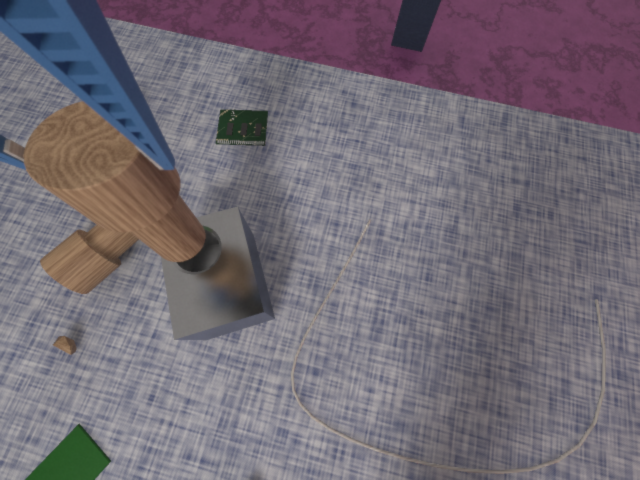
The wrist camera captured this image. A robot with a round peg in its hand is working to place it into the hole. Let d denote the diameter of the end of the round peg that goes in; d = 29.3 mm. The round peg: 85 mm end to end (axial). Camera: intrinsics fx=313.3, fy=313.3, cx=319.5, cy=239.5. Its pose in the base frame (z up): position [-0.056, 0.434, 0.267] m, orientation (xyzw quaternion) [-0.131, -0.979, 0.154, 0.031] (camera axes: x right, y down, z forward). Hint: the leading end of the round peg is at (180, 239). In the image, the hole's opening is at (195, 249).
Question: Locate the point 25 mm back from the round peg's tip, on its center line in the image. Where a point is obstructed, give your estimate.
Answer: (162, 219)
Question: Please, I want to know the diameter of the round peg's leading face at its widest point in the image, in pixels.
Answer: 52
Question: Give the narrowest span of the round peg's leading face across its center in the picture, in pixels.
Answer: 42
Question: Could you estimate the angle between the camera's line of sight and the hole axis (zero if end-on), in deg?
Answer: 26
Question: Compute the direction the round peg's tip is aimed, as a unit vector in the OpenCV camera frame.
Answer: [-0.01, 0.40, 0.92]
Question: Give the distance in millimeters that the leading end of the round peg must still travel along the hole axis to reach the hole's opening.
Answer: 25 mm
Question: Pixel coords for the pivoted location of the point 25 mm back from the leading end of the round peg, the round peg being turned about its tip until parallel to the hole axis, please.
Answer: (161, 224)
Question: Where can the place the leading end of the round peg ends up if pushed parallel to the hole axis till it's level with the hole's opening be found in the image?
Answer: (195, 250)
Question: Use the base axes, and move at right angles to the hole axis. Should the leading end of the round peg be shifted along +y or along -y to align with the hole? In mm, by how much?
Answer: 1 mm -y
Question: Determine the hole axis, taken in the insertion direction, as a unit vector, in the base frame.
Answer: [0.00, 0.00, -1.00]
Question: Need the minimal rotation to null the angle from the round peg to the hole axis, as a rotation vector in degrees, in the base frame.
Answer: [-6, 1, 0]
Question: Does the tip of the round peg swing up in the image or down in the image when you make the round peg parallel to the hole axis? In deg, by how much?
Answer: 6 deg up
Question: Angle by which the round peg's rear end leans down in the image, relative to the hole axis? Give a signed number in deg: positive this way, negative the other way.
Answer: -6
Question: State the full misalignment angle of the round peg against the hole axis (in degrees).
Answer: 6
